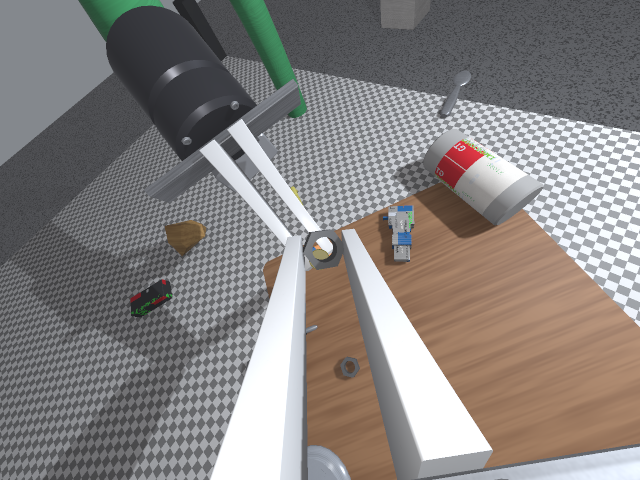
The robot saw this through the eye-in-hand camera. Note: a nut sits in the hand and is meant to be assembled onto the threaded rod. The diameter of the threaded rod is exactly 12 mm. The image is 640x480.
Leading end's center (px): (321,247)
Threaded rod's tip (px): (319,259)
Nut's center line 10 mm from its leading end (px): (324,249)
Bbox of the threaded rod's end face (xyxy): [309, 249, 329, 269]
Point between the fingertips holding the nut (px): (322,244)

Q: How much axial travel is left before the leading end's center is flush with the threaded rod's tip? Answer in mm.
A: Hard to tell when looking along the axis: roughly 0 to 11 mm. A side view would help.
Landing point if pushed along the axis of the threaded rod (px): (321,247)
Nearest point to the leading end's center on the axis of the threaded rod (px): (319,259)

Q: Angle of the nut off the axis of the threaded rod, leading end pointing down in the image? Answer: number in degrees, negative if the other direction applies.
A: -6.2

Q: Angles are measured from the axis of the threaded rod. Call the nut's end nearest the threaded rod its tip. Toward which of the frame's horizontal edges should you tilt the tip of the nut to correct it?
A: Toward the bottom edge

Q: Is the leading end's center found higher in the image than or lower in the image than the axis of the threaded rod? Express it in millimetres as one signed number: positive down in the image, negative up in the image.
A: -6.5

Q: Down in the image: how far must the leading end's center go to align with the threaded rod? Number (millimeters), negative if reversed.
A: 6.5

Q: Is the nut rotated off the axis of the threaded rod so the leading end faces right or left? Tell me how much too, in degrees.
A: 10.2° left

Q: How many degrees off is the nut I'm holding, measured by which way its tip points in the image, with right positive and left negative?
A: -10.2°
